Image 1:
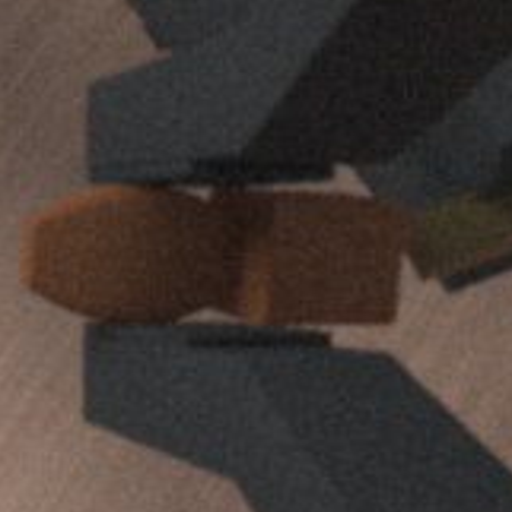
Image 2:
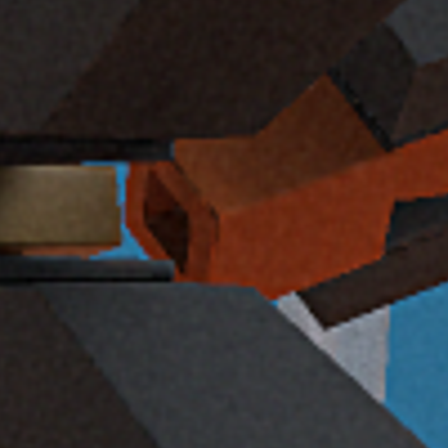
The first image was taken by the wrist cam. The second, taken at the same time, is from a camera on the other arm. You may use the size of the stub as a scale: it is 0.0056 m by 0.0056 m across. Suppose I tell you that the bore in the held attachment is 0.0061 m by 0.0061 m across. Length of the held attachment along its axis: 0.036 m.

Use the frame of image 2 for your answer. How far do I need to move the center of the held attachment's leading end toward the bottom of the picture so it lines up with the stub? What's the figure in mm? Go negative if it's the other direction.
-1
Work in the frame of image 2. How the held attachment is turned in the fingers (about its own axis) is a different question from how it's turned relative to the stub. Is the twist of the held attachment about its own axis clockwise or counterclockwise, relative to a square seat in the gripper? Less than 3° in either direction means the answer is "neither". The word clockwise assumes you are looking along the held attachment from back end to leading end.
Clockwise
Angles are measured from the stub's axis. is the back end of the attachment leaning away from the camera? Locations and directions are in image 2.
no
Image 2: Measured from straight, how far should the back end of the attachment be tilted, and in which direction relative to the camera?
9°, away from the camera
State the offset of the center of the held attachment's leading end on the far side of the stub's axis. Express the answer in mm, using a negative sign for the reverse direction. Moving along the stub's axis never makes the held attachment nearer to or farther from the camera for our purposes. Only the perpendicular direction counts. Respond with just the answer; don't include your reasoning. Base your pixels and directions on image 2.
-1
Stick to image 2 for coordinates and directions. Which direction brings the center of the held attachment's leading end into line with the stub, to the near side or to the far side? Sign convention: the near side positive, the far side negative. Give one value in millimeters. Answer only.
-1
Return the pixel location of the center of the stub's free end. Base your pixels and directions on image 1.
(417, 248)
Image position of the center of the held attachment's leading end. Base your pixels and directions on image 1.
(367, 256)
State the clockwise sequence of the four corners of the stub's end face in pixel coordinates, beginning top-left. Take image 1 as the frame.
(412, 211), (439, 260), (422, 285), (396, 237)
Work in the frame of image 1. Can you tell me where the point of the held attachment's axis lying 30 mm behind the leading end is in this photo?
(89, 252)
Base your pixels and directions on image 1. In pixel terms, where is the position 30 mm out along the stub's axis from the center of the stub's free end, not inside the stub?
(138, 346)
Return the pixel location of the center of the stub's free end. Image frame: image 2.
(98, 213)
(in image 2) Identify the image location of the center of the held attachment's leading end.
(166, 221)
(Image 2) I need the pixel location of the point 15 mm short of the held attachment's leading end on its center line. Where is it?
(347, 154)
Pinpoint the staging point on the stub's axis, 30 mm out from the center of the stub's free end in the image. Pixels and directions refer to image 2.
(439, 212)
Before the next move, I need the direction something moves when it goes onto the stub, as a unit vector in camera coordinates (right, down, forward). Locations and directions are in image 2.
[-0.90, 0.00, -0.43]
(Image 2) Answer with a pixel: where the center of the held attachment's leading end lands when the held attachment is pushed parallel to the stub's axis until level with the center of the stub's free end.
(108, 221)
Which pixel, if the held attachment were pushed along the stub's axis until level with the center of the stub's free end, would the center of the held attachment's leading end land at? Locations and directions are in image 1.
(409, 242)
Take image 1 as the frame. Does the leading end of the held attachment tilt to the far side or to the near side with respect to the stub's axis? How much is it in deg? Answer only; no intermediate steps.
Far side, 13°
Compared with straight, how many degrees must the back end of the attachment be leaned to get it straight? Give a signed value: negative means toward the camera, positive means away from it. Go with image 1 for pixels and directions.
+13°
